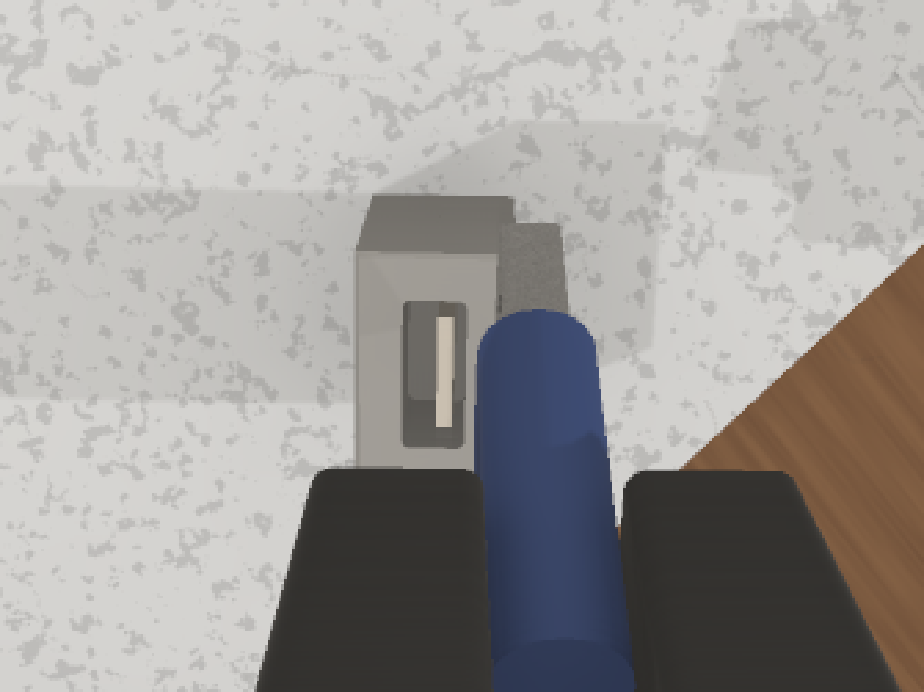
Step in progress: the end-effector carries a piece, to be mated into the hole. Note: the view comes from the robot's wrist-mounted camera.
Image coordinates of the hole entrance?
[433, 375]
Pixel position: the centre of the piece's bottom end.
[526, 288]
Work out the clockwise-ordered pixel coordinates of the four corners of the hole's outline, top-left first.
[402, 300], [467, 301], [464, 449], [401, 447]
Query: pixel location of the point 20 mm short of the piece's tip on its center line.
[538, 471]
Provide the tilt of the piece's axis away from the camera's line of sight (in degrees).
36.7
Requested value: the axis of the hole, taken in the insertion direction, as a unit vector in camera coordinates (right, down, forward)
[0.05, -0.34, 0.94]
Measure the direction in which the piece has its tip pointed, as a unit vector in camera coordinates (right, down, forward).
[0.01, -0.66, 0.76]
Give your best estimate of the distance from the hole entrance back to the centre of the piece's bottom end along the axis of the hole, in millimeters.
8.3
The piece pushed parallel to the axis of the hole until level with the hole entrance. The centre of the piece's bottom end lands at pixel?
[523, 260]
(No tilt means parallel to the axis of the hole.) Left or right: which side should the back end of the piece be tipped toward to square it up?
Left
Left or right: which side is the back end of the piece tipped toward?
Right
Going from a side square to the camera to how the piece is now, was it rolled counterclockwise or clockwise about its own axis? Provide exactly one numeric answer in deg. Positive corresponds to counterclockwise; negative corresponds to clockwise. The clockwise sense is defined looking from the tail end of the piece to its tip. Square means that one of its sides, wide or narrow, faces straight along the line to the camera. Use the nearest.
-5.8
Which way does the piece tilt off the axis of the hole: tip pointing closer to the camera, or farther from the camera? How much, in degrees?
21.0° closer
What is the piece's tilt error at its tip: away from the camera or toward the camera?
The tip is off by 21.0° toward the camera.
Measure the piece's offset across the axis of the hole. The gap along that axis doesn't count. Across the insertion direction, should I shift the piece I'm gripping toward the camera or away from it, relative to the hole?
I should shift it away from the camera.
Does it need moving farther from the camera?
Yes.
